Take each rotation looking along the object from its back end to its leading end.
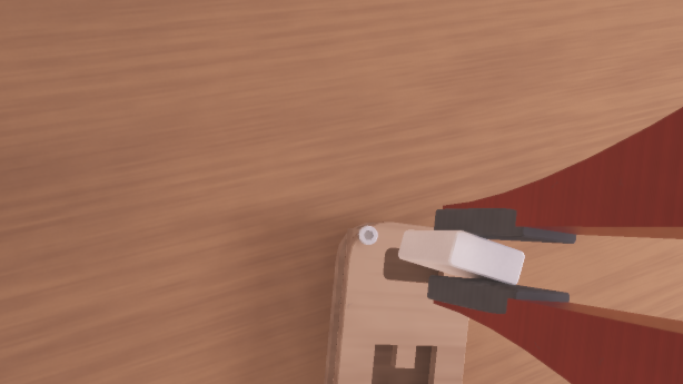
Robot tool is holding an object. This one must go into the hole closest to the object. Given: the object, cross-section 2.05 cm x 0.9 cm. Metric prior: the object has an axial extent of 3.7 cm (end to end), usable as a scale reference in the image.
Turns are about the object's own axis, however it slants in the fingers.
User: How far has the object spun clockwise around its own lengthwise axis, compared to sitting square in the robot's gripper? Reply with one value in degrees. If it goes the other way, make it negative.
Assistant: 11
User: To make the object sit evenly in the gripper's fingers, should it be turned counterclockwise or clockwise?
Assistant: counterclockwise
